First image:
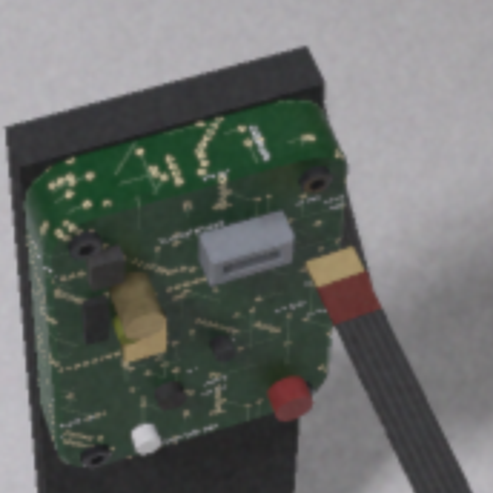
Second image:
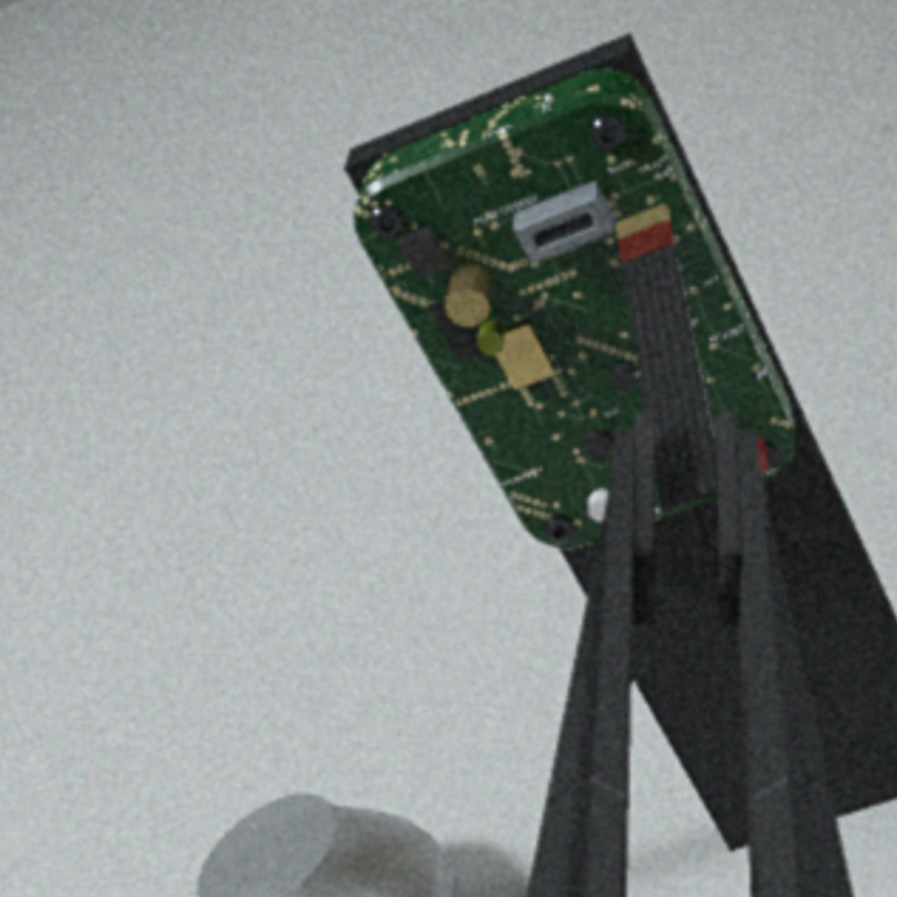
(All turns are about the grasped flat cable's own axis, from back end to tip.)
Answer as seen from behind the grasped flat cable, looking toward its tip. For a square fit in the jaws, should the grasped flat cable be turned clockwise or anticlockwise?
clockwise

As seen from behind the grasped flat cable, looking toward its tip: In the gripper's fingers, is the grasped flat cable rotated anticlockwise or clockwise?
anticlockwise

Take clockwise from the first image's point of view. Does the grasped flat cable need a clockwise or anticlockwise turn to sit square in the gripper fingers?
clockwise

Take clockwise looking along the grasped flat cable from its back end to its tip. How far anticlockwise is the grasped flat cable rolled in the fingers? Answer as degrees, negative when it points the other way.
21
